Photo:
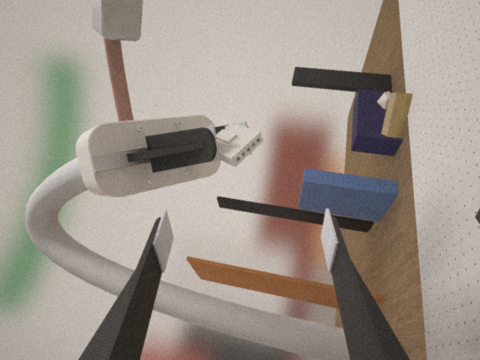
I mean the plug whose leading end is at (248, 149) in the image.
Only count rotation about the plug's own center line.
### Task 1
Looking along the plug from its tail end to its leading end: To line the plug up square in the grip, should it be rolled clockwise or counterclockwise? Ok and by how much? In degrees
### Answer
Counterclockwise, 32 degrees

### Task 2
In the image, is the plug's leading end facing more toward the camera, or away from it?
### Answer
Toward

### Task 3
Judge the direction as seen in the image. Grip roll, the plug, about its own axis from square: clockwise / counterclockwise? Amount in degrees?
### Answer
Counterclockwise, 32 degrees
